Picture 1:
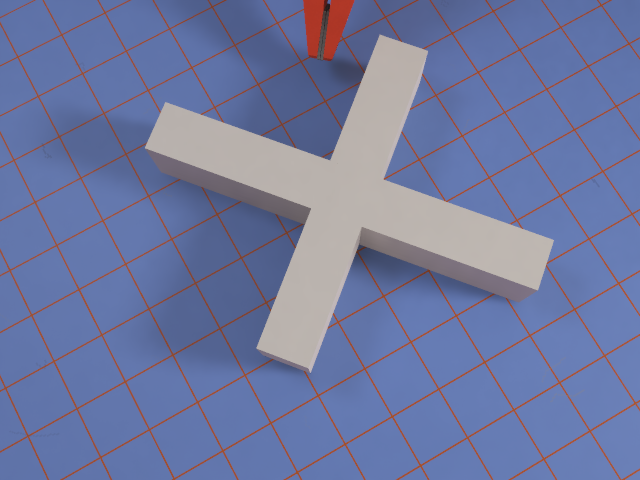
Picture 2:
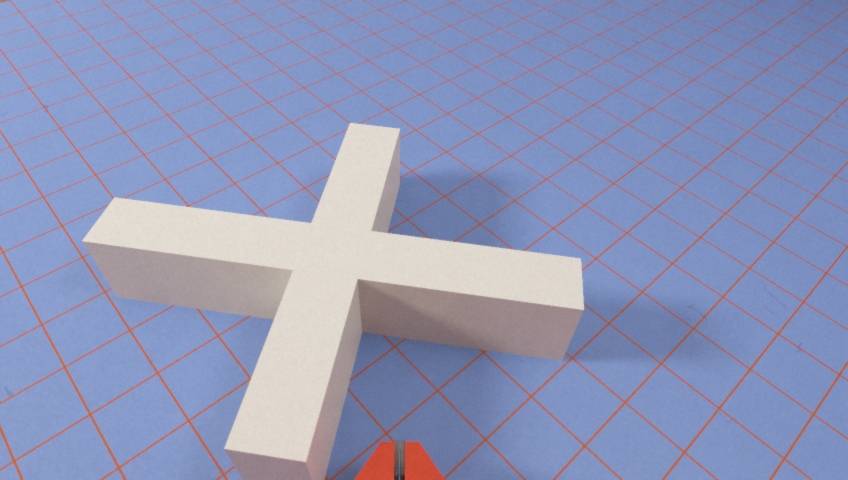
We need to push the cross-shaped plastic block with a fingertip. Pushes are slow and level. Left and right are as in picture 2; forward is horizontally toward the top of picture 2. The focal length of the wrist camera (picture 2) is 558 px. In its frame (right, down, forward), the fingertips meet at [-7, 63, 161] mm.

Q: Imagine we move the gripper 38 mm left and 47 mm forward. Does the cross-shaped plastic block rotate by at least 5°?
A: Yes.
